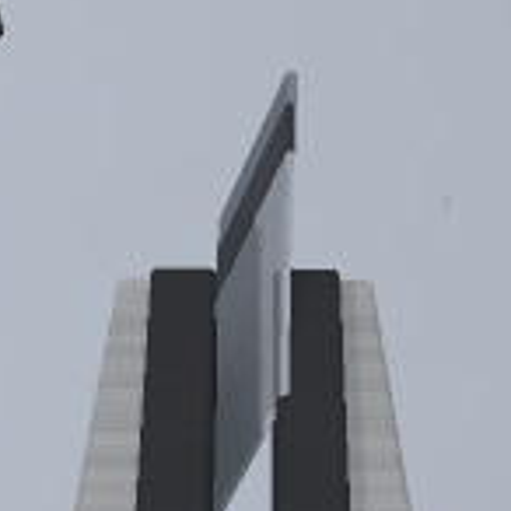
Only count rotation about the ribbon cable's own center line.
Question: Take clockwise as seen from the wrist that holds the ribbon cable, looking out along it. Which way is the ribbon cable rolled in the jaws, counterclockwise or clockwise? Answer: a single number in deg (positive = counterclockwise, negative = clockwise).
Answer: -19
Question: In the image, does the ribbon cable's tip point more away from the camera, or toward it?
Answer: away
